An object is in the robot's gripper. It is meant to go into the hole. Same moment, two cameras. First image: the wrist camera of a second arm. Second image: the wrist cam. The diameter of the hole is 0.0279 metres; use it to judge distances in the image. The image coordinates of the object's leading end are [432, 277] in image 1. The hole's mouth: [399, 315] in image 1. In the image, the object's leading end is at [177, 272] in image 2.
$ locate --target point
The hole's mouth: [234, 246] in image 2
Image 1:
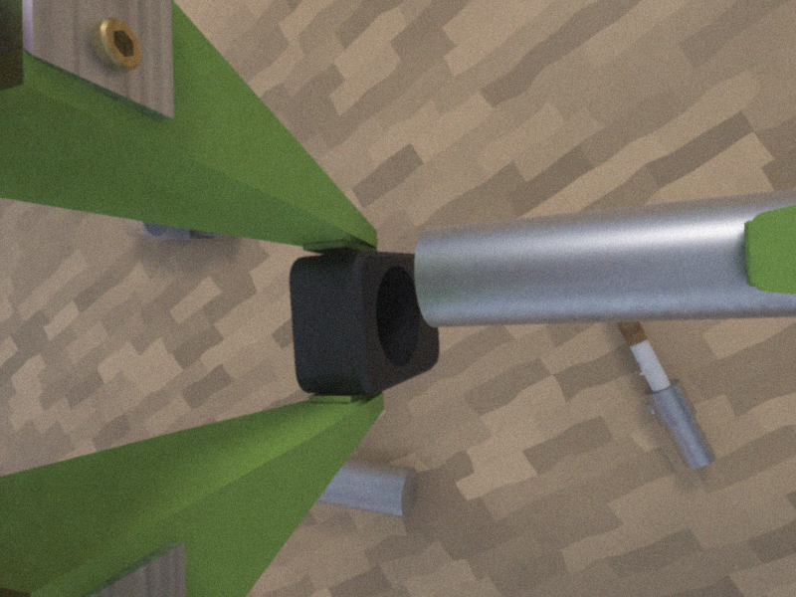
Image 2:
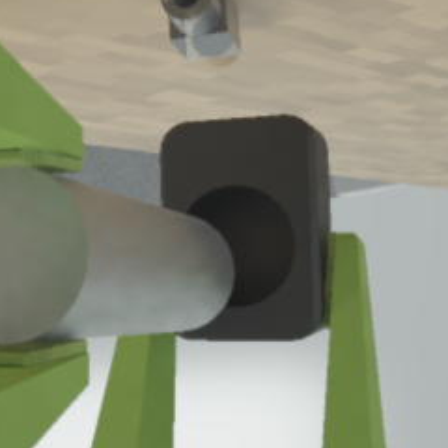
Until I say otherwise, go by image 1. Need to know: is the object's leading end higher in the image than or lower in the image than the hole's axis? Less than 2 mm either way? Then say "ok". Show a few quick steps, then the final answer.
Leading end at [432, 277], hole at [399, 315]
Gap along the axis ≈ 12.7 mm
Pushed straight in, it lands at [388, 280]
Its miss has a component of 35.6 px toward the top of the picture
Scale that way ≈ 3.68 px/mm
Offset = 35.6 / 3.68 = 9.7 mm
Answer: higher
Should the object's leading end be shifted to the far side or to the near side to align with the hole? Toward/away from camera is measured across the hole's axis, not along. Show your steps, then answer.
Image 1: leading end at [432, 277], hole at [399, 315]
Image 2: leading end at [177, 272], hole at [234, 246]
Let g be the gap along the axis, d the offset away from image 1's camera, and s the offset downward in image 1
s ≈ -9.7 mm
In image 1 it looks 8.7 mm out along the axis: 0.9 g + 0.43 d + 0.02 s = 8.7
In image 2 it looks 6.4 mm across the axis (down is positive): -1.0 d - 0.04 s = 6.4
Solving: g = 12.8 mm, d = -6.0 mm
Answer: far side
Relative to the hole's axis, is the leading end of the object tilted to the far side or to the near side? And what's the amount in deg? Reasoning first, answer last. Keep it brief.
If it were straight, the object would be seen about 68° from end-on
It's seen about 71° from end-on
Its rear end leans 71 - 68 = 3° to the far side, so its leading end points to the near side
Answer: 3° to the near side
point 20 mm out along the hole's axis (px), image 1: [468, 313]
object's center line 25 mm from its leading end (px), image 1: [531, 271]
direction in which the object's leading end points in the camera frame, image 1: [-0.92, 0.05, 0.39]
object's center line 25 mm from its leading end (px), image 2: [140, 268]
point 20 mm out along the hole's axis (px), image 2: [211, 245]
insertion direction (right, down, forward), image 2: [0.35, 0.05, 0.93]
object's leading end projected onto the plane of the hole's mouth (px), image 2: [193, 271]
